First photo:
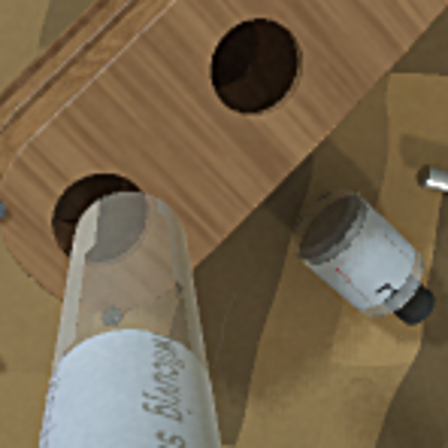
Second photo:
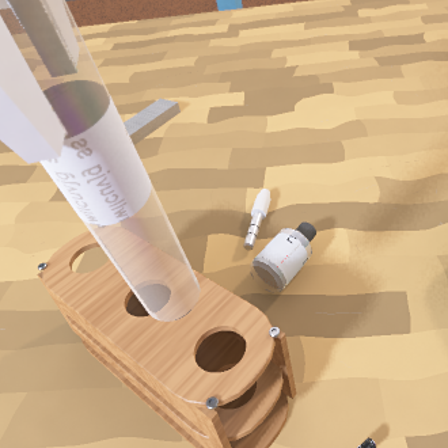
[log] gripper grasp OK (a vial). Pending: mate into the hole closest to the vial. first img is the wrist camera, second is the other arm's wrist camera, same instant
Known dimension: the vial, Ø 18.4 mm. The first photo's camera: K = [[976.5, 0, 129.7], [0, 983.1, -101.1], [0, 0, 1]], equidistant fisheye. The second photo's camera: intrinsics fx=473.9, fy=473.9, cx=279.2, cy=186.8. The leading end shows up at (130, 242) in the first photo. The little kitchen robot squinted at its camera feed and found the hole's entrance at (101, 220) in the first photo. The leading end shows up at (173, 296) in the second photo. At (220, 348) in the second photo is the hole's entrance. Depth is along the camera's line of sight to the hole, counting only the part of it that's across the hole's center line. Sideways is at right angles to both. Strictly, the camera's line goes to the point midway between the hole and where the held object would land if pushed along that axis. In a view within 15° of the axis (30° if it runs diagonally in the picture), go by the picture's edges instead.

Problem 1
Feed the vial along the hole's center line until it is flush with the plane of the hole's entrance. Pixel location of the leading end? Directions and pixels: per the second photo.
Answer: (197, 357)
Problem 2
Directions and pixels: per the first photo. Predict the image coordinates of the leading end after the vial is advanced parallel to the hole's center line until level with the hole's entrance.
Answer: (91, 180)
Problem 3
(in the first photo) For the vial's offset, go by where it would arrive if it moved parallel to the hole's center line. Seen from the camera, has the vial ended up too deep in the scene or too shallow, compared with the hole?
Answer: Too shallow
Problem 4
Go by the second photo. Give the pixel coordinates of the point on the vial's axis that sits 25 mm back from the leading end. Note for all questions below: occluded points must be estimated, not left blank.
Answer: (149, 256)
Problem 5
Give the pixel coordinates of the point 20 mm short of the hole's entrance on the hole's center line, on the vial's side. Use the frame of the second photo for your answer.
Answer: (208, 315)
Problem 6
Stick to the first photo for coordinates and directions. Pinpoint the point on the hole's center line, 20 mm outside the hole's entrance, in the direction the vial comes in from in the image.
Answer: (122, 255)
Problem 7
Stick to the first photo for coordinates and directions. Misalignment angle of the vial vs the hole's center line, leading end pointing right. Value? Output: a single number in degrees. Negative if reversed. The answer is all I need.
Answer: 11
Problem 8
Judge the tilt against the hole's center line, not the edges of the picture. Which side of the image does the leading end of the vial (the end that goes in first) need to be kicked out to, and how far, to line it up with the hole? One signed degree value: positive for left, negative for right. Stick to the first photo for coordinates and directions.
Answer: 11°
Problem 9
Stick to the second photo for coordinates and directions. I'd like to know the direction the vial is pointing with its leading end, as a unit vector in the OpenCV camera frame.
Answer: [0.10, 0.64, 0.77]
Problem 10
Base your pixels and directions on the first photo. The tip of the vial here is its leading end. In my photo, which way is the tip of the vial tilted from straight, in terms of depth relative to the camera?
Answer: Away from the camera
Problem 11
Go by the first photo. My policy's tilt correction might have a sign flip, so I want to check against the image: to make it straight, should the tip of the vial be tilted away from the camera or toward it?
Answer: The tip should be tilted toward the camera.
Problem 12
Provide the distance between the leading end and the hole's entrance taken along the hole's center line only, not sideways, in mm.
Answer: 35.8
